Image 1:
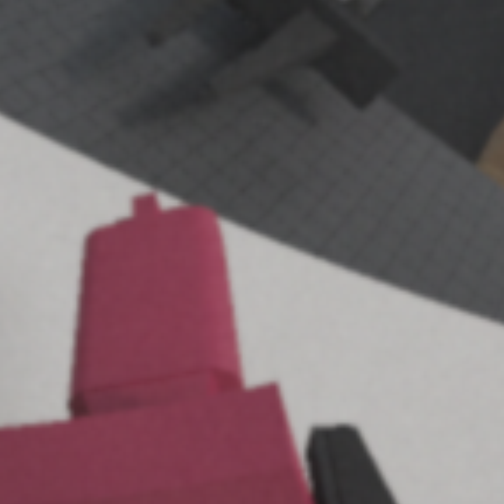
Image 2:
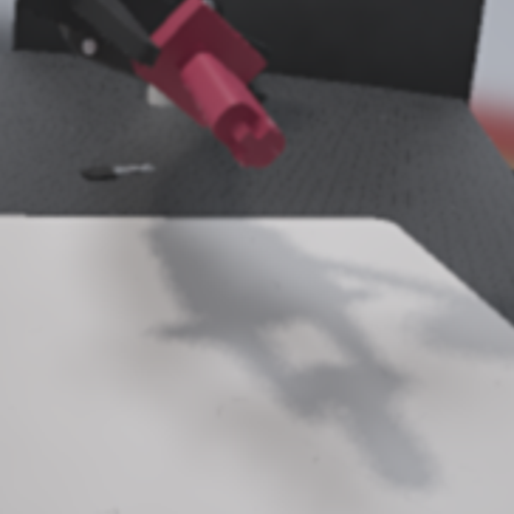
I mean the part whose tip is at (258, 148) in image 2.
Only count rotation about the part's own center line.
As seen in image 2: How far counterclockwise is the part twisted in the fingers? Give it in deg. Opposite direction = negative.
-15.7

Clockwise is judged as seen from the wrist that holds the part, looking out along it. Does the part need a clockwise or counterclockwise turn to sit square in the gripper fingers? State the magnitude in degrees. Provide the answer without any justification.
clockwise, 15.7 deg

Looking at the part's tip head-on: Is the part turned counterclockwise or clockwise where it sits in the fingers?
clockwise

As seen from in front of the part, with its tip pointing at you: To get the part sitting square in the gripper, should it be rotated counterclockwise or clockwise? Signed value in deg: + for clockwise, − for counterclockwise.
-15.7
